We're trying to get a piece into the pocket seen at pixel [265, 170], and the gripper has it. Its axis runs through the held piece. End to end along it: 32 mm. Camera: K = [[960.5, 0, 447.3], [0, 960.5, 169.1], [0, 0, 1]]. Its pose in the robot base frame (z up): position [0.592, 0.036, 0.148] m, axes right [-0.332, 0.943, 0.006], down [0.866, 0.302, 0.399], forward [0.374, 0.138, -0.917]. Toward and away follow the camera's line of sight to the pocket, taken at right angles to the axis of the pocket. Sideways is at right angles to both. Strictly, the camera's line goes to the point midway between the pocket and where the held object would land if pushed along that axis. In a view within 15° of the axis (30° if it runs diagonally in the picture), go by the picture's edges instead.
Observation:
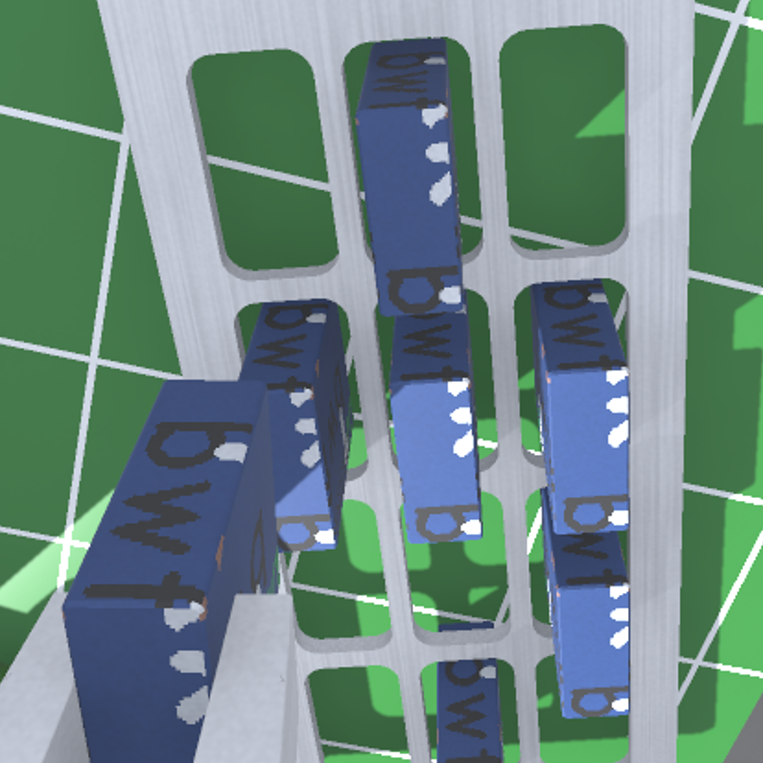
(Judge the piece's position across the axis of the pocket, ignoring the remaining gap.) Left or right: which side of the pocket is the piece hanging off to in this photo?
right

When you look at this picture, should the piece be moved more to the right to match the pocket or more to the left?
left

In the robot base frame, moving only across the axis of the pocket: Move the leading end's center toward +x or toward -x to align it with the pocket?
-x

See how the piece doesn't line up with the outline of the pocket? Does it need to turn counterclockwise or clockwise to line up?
counterclockwise

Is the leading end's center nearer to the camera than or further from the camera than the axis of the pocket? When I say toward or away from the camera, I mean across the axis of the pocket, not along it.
further

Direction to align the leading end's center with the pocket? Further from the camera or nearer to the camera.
nearer

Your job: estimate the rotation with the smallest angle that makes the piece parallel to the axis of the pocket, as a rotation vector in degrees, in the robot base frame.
[0, 1, 0]

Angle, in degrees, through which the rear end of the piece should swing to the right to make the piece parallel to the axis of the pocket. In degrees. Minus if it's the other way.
0.4

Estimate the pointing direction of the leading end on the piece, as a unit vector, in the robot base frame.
[0.01, 0.01, -1.00]
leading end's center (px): (224, 486)
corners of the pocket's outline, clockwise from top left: (180, 56), (310, 46), (342, 274), (225, 282)
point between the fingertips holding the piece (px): (180, 652)
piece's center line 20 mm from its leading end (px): (183, 624)
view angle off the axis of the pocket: 25.6 deg
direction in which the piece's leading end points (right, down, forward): [0.00, -0.39, 0.92]
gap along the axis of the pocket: 45 mm
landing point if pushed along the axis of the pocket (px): (281, 293)
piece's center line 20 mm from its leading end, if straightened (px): (183, 625)
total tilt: 0.7 deg
